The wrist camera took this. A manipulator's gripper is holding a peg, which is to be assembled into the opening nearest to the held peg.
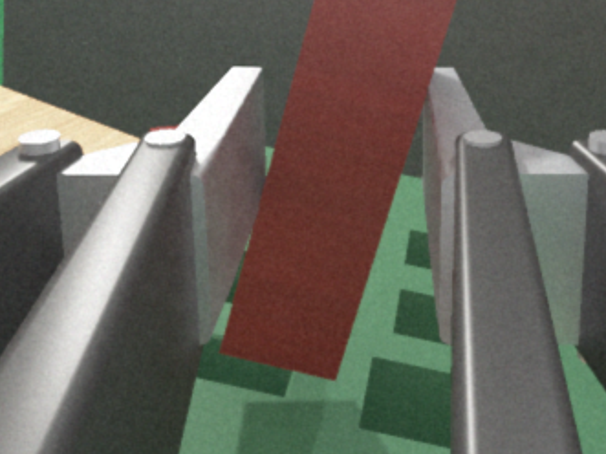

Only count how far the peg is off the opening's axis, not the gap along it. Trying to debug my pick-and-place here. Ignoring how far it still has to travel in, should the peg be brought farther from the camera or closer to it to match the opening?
Farther
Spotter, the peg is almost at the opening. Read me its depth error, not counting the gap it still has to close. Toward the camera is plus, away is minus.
+2.8 mm
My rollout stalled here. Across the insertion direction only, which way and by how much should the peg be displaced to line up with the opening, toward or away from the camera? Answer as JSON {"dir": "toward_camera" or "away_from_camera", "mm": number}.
{"dir": "away_from_camera", "mm": 2.8}
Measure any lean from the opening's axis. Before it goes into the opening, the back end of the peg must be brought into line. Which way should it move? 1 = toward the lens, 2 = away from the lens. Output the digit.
1
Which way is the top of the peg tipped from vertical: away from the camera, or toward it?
away
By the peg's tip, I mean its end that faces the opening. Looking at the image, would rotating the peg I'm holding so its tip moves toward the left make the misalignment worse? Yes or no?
Yes
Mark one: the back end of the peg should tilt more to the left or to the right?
left
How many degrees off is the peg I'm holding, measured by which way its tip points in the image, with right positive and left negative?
-7°
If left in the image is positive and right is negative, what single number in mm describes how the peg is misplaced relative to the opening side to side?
-8.1 mm
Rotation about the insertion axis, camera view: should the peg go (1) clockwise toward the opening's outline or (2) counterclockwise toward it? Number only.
1
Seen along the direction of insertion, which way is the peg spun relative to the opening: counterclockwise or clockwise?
It's spun counterclockwise.
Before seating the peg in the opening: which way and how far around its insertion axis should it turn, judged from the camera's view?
clockwise 6°
